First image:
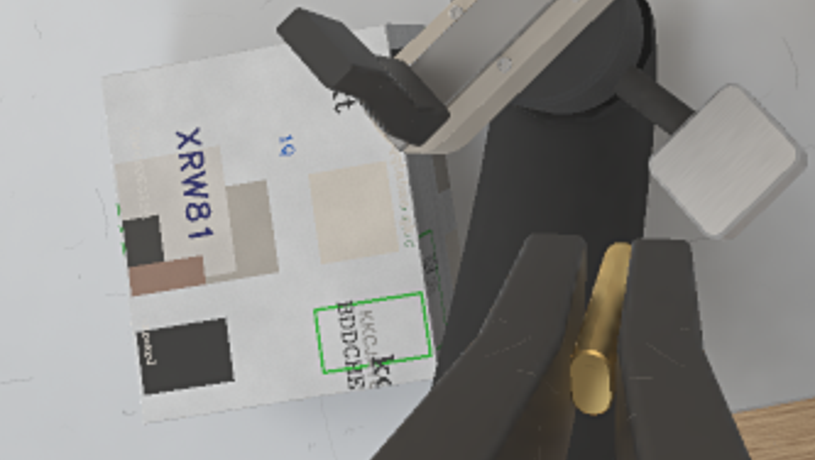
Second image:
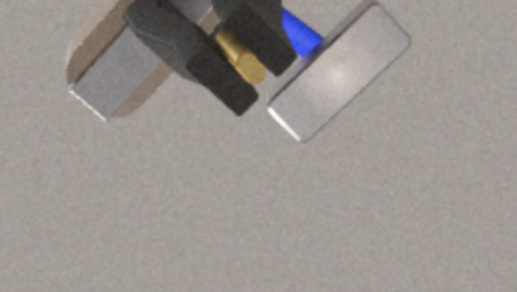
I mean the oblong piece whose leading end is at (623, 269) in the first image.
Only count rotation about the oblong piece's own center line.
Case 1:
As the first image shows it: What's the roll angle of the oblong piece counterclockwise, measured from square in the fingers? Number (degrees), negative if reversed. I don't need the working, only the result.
4.9
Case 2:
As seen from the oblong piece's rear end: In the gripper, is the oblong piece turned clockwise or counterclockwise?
counterclockwise
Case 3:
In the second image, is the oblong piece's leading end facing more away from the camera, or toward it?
toward
